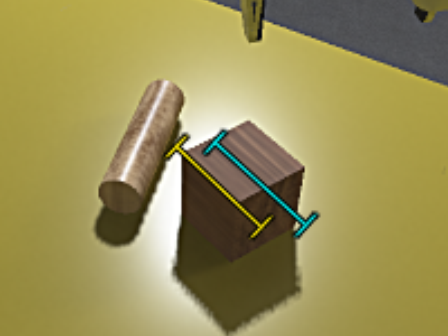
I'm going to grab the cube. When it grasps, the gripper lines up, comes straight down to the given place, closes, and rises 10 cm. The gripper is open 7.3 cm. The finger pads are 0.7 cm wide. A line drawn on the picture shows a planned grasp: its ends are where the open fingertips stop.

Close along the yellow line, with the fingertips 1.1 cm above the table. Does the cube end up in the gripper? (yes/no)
no
